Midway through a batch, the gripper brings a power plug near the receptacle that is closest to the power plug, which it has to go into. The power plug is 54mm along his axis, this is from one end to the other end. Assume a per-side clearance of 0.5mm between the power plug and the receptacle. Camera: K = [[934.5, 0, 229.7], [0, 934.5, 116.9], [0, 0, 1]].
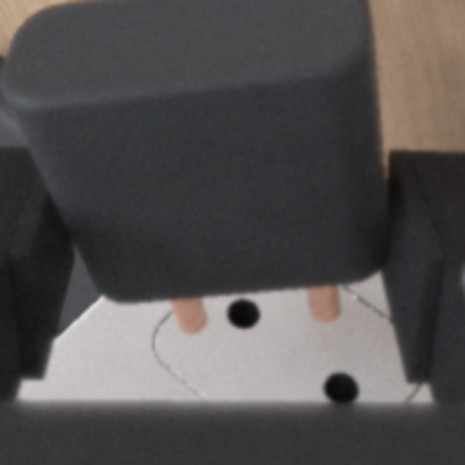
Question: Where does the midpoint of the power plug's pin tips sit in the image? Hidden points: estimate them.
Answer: (259, 317)
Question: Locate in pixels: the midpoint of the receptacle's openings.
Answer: (291, 350)
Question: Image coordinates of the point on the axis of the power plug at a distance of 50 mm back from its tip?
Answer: (189, 57)
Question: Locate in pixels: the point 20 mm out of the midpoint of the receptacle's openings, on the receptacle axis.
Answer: (305, 284)
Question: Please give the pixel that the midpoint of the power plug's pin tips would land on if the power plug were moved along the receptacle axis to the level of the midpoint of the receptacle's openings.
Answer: (253, 358)
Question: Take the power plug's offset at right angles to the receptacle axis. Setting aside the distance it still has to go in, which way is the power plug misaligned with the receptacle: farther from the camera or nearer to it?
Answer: Nearer
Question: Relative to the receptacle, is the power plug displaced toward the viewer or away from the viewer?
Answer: Toward the viewer
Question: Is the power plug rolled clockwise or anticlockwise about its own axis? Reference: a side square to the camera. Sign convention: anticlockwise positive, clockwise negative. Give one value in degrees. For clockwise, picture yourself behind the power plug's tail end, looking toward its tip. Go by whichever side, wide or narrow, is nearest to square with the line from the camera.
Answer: -12
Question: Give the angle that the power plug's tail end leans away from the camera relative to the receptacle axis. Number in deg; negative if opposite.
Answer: 2
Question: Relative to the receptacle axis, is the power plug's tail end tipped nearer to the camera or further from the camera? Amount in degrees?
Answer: Further, 2°
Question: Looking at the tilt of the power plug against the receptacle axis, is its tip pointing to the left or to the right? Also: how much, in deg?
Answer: Right, 13°
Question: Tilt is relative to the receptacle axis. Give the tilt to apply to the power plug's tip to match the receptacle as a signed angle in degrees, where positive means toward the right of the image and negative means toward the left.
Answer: -13°
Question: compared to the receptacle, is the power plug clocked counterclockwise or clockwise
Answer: counterclockwise
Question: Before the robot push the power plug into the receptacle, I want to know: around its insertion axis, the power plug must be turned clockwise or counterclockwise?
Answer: Clockwise
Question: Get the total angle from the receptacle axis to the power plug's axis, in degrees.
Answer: 13°
